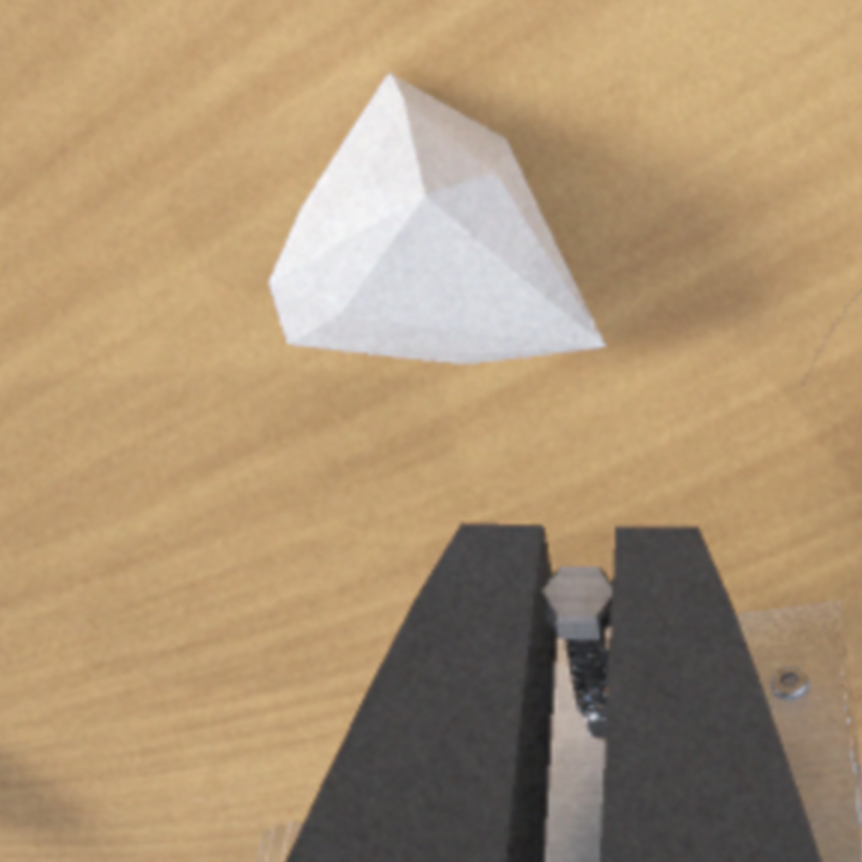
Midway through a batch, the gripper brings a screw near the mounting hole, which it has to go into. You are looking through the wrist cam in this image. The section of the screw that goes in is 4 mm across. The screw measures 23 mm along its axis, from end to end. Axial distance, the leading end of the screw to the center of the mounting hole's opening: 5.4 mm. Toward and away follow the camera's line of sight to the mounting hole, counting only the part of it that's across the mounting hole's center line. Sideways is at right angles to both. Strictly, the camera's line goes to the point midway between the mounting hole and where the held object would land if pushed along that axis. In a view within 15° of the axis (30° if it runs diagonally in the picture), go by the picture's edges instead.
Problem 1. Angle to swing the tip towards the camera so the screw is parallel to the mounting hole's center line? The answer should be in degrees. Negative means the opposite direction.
6
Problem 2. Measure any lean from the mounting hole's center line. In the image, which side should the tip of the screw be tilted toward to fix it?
Right
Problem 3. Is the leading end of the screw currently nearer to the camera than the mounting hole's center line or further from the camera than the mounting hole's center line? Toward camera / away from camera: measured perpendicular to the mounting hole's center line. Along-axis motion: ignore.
Nearer
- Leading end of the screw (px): (595, 704)
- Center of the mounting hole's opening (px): (605, 720)
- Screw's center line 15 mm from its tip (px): (584, 634)
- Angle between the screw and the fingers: 90 degrees
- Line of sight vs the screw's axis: 28 degrees
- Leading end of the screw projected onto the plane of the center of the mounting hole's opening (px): (606, 728)
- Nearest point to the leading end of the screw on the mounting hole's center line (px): (594, 696)
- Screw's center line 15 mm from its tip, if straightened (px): (560, 628)
